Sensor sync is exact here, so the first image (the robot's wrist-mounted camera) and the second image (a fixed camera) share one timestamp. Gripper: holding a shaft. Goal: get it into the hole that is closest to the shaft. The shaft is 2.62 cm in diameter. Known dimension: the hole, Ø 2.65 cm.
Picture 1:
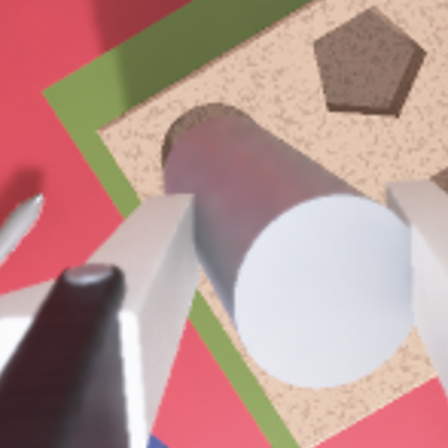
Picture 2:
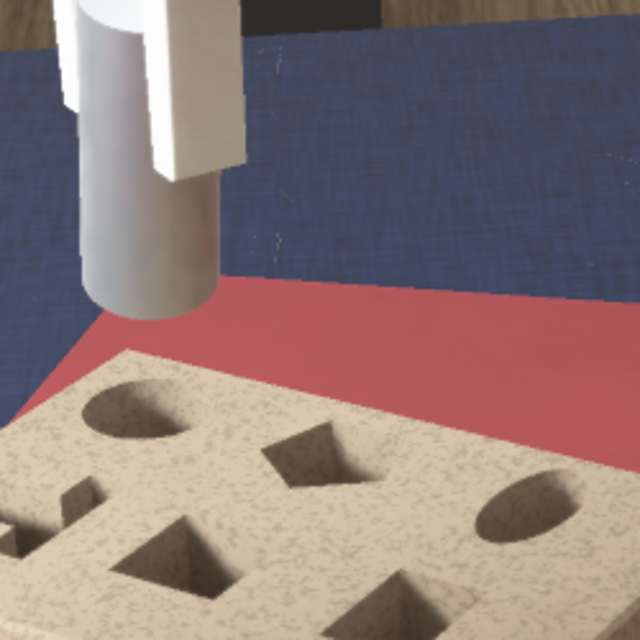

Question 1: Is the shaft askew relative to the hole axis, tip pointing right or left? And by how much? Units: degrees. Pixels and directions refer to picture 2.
Left, 4°
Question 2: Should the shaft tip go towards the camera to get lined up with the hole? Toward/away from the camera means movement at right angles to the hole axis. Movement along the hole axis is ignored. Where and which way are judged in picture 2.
No
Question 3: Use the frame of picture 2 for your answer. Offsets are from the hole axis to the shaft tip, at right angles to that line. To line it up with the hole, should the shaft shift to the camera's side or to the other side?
the other side
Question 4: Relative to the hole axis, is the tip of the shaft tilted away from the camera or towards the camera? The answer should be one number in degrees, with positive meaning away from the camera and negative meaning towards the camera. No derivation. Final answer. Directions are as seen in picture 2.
+16
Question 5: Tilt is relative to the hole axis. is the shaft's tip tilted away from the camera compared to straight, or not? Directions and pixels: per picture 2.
yes
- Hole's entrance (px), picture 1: (215, 156)
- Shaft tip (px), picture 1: (226, 177)
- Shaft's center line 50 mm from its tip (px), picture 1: (297, 254)
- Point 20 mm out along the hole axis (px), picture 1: (207, 172)
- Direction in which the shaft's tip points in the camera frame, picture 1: [-0.31, -0.14, 0.94]
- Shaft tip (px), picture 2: (150, 275)
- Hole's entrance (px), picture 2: (149, 408)
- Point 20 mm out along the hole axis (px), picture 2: (141, 315)
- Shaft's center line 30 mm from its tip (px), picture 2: (150, 149)
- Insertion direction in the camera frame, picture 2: [0.05, 0.93, 0.37]
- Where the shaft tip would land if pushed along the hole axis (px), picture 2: (163, 416)
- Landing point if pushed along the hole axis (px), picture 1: (234, 152)
